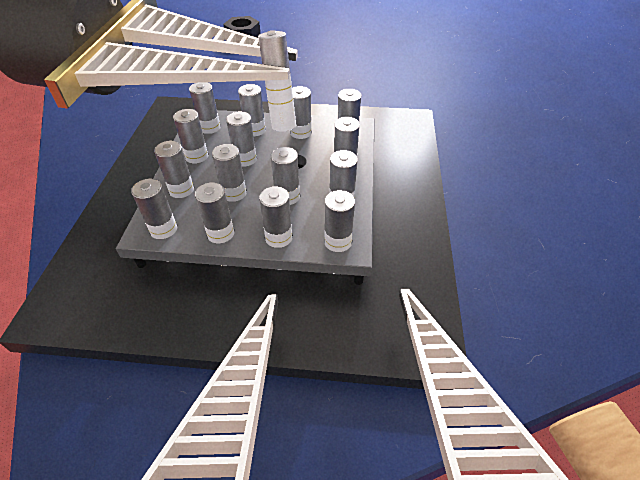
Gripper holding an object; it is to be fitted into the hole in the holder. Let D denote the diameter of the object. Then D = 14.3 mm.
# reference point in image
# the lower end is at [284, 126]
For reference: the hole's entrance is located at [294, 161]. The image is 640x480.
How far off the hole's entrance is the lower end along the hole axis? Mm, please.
25.3 mm

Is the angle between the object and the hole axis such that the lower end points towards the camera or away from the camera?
Towards

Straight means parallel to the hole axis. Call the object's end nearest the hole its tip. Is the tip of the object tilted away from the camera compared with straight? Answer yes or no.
no

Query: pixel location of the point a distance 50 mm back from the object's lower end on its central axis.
[271, 34]

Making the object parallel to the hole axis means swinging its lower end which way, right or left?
Left

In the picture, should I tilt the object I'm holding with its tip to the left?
Yes

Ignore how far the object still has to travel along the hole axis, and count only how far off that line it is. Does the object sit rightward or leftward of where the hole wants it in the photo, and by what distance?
Leftward, 4.9 mm

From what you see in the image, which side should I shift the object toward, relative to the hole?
The right

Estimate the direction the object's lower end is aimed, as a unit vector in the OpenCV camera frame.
[0.07, 0.78, 0.62]

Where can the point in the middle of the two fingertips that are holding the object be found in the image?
[292, 64]

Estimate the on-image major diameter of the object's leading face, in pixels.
24 px

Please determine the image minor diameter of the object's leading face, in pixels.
10 px

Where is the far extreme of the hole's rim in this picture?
[294, 154]

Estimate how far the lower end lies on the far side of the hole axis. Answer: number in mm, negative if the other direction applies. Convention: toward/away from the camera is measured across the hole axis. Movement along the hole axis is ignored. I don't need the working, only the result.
0.9

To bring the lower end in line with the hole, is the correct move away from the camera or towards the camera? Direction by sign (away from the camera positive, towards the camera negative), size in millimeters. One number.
-0.9

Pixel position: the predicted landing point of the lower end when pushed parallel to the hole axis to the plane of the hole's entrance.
[286, 161]

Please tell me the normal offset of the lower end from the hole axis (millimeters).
5.0 mm
